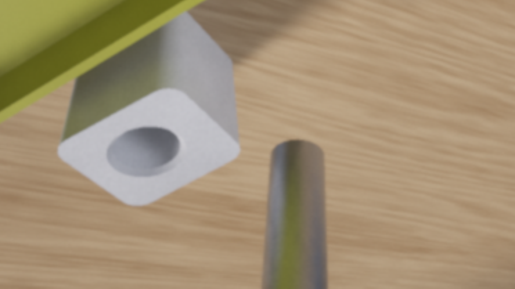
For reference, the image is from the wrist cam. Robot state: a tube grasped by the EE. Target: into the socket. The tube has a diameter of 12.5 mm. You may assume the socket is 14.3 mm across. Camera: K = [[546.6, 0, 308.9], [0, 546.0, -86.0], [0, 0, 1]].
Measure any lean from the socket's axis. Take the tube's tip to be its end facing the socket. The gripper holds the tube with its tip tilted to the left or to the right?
The tip is tilted to the right.
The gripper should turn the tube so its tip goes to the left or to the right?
So the tip goes to the left.
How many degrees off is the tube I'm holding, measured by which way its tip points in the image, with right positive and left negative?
11°
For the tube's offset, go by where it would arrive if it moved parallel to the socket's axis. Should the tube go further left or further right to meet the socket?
left
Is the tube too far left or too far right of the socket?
right
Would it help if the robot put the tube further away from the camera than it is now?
No
